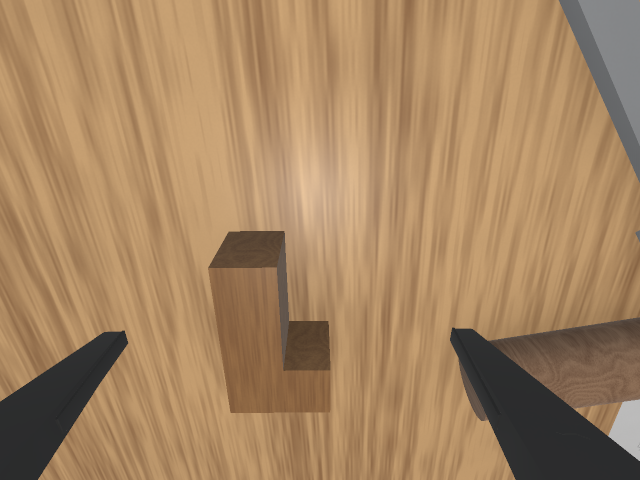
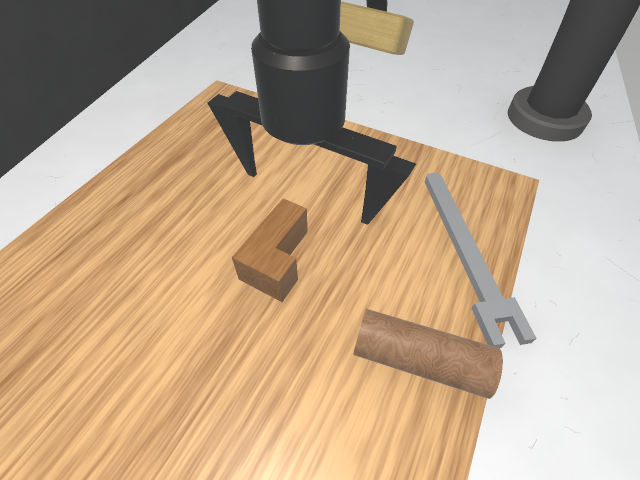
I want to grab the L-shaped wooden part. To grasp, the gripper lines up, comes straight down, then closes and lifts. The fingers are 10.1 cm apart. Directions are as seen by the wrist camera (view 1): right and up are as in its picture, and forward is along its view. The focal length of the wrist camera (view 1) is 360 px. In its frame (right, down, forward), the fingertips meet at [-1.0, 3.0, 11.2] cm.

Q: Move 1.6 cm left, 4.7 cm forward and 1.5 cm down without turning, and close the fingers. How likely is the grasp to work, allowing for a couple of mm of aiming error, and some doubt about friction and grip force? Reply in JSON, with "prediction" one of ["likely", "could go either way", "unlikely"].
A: {"prediction": "likely"}
